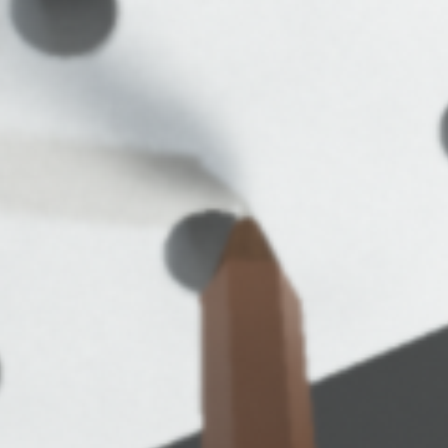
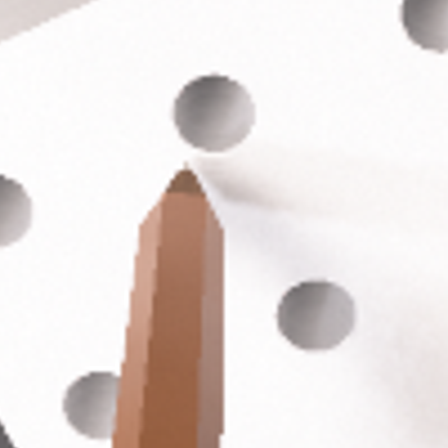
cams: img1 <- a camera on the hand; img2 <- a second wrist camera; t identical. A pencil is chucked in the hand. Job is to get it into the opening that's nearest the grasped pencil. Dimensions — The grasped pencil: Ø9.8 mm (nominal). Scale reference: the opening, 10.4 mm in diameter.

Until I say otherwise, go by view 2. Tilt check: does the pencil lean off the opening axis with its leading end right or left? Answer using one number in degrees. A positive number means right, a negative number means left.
0
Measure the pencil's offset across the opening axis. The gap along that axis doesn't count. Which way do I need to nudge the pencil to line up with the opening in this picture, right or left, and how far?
Right, 3 mm
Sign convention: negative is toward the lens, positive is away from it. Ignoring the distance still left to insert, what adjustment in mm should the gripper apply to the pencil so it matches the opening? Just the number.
-6
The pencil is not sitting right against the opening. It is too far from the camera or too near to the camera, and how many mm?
Too far from the camera, by 6 mm.
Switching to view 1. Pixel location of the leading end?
(246, 207)
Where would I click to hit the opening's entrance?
(213, 255)
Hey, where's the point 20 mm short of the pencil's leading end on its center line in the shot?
(251, 314)
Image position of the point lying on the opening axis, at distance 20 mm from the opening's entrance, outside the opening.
(215, 367)
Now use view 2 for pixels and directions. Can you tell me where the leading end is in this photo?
(185, 165)
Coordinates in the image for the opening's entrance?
(214, 115)
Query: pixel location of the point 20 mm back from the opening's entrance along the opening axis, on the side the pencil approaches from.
(212, 179)
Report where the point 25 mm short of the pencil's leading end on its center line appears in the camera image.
(179, 258)
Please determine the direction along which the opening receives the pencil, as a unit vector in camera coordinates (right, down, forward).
[-0.01, -0.29, 0.96]
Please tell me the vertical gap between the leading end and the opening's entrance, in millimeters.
1
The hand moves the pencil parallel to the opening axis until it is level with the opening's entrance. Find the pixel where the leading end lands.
(186, 161)
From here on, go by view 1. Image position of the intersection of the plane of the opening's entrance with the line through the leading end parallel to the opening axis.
(245, 201)
